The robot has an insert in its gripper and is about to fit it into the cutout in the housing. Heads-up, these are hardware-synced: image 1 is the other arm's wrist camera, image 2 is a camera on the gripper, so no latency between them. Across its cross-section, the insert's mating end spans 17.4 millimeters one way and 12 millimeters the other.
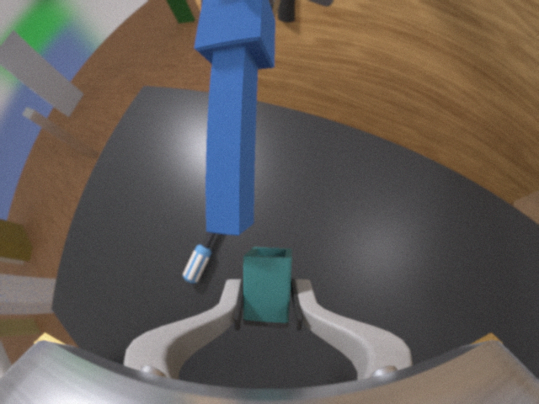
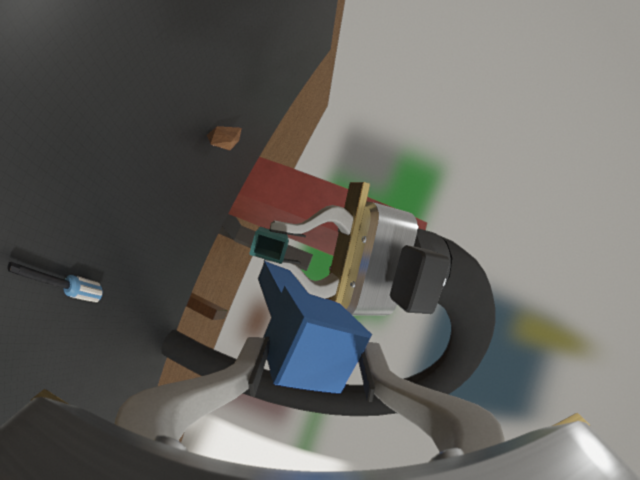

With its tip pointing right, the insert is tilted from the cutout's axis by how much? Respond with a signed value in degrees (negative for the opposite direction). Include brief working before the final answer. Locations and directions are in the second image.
Tip at (273, 273)
50 mm back along its center line: (291, 306)
If it were straight, that would be at (271, 303)
The difference has a component of 20.1 px right
At about 2.25 px/mm, that's 20.1 / 2.25 = 8.9 mm
Its back end leans asin(8.9 / 50) = 10° that way, so its tip points left
Final answer: -10
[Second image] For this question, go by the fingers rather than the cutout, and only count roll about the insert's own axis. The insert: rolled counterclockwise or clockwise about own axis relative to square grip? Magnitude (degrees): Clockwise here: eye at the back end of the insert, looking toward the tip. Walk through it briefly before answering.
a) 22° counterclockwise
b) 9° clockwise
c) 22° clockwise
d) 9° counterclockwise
Across its tip, its midline runs from (270, 281) to (277, 266)
Square in the fingers, that would run from (273, 282) to (273, 265)
So it's rolled about 22° clockwise
Final answer: c
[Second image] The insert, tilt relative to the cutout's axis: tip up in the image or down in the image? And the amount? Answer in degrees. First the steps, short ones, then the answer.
Tip at (273, 273)
50 mm back along its center line: (291, 306)
If it were straight, that would be at (271, 303)
The difference has a component of 4.0 px down in the image
At about 2.08 px/mm, that's 4.0 / 2.08 = 1.9 mm
Its back end leans asin(1.9 / 50) = 2° that way, so its tip points up in the image
Final answer: up, 2°
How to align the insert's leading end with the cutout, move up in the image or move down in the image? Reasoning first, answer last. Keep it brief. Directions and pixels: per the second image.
Tip at (273, 273), cutout at (269, 247)
Gap along the axis ≈ 9.4 mm
Pushed straight in, it lands at (274, 270)
Its miss has a component of 23.1 px down in the image
Scale that way ≈ 1.5 px/mm
Offset = 23.1 / 1.5 = 15.4 mm
Final answer: up
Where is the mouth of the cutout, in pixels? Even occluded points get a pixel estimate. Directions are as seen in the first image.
(270, 252)
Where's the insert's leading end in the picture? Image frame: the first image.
(231, 228)
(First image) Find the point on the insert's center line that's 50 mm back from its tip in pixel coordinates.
(234, 94)
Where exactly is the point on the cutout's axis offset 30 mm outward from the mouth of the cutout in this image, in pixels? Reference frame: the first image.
(271, 176)
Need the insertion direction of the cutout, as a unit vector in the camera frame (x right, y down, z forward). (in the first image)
[-0.02, 1.00, -0.05]
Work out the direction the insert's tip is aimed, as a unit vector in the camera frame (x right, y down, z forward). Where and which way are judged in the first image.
[-0.02, 0.99, 0.14]
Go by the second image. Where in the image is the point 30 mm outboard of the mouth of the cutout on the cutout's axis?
(266, 256)
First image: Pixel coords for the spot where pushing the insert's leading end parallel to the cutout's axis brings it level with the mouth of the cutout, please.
(231, 253)
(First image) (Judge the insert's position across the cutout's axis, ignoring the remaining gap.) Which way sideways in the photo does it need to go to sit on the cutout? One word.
right
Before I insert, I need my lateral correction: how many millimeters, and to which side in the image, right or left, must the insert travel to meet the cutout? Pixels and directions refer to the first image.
14.8 mm, right
